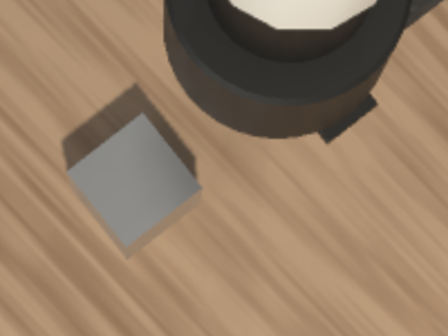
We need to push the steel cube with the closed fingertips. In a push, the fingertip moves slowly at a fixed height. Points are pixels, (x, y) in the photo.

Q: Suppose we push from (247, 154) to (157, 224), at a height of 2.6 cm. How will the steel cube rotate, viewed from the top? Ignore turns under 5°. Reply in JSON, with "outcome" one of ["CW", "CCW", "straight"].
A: {"outcome": "CW"}
